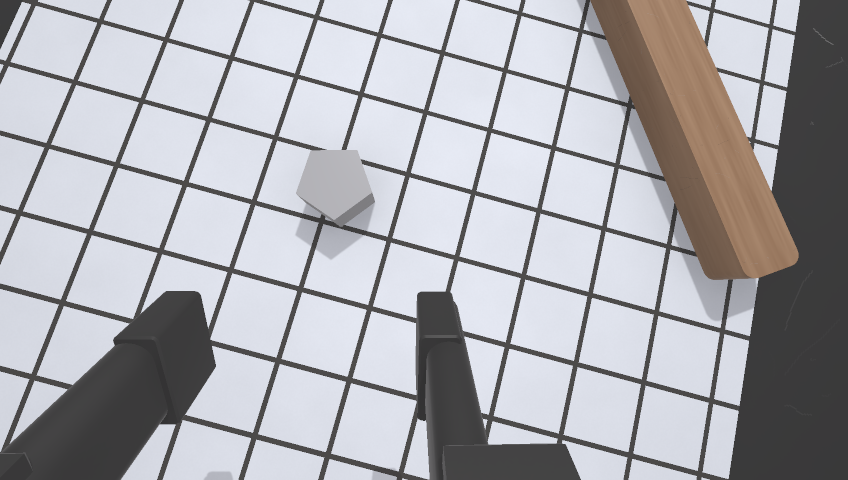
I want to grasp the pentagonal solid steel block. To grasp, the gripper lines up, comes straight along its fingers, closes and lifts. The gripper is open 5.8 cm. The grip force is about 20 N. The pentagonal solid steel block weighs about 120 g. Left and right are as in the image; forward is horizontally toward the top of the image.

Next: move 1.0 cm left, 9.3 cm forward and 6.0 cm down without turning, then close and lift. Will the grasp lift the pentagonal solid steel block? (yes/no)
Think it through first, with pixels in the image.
Open fingertips: [264, 110] and [391, 113]
Their height above the table: 2.0 cm
Way in: clear.
Between the pads: nothing. They close 0.4 cm to the side of it.
Answer: no

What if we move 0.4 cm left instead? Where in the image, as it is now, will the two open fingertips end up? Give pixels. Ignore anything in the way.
[194, 331] and [401, 330]

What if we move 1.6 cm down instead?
[234, 326] and [414, 325]

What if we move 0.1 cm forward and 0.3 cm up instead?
[204, 328] and [416, 327]
